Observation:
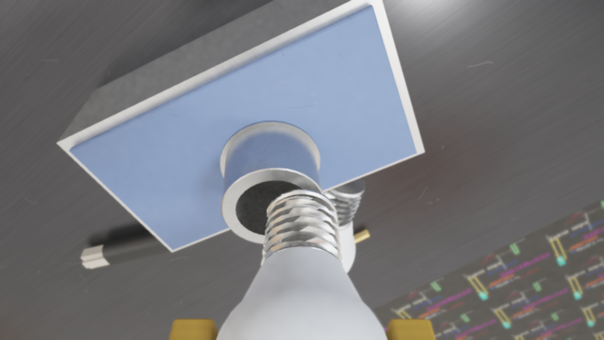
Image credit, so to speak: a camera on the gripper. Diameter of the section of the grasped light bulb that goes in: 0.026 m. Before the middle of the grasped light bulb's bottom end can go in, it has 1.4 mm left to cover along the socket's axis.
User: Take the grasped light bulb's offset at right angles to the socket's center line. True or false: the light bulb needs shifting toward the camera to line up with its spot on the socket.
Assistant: True
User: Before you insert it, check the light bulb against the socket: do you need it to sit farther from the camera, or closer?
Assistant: Closer
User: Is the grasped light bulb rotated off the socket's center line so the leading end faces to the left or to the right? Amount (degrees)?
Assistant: Right, 6 deg
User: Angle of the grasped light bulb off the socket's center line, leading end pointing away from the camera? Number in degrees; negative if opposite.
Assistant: -1
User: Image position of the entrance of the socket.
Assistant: (273, 209)
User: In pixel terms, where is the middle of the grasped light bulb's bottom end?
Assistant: (301, 213)
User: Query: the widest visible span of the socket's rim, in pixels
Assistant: 76 px
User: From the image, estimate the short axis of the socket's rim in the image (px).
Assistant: 55 px
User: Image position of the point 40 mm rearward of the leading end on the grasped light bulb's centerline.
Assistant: (301, 316)
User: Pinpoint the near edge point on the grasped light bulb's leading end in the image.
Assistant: (300, 189)
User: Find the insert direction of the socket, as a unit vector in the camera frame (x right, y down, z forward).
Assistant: [-0.11, -0.61, 0.79]
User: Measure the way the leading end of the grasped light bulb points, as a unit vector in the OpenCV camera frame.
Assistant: [0.00, -0.63, 0.77]
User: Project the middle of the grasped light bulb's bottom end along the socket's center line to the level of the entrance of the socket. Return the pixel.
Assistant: (301, 211)
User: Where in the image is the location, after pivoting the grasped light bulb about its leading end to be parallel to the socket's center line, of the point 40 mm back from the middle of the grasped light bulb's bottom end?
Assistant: (316, 313)
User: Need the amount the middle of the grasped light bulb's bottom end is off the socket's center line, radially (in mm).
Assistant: 10.2 mm
